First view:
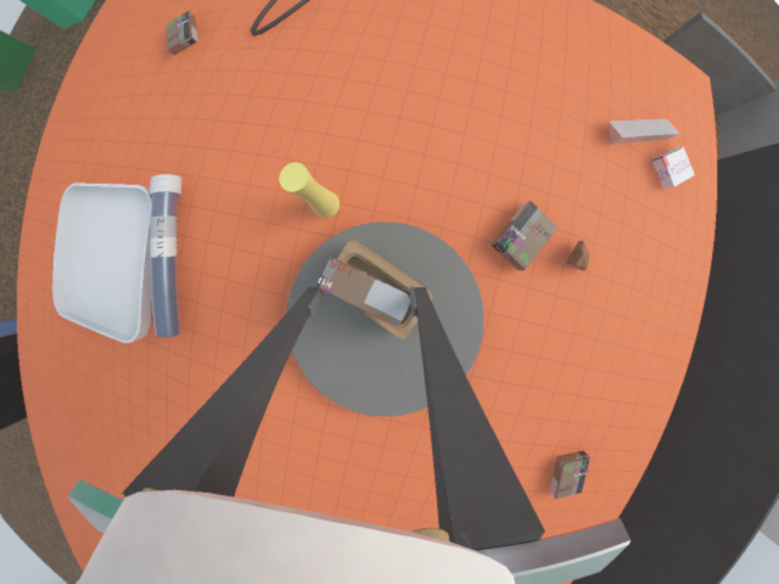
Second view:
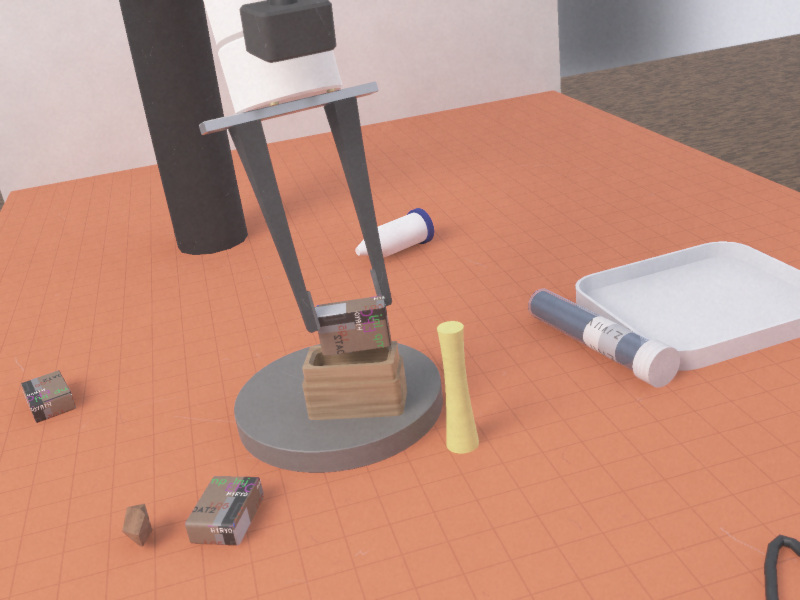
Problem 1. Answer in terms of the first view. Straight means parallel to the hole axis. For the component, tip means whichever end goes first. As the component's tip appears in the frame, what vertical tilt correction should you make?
Tip tilted up
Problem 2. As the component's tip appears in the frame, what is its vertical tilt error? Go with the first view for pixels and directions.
Tip tilted down
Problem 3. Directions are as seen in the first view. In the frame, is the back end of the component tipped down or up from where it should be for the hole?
up
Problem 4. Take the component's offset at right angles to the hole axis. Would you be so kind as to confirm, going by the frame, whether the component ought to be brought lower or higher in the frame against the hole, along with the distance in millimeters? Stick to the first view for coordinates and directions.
Lower, 1.4 mm
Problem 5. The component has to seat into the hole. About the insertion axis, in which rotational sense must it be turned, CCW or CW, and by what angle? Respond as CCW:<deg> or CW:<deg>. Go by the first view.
CW:8.2
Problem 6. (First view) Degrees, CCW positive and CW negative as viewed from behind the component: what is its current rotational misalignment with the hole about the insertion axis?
8.2°
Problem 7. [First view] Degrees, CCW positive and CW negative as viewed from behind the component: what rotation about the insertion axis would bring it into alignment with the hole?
-8.2°
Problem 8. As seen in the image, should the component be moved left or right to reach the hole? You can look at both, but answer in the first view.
Right
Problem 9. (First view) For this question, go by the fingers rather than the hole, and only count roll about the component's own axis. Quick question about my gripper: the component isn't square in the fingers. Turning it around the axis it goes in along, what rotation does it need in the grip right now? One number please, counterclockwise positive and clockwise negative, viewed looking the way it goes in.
26.3°
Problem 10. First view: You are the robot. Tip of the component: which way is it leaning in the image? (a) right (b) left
b
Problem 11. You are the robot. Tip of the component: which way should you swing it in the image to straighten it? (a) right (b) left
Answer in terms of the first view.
a
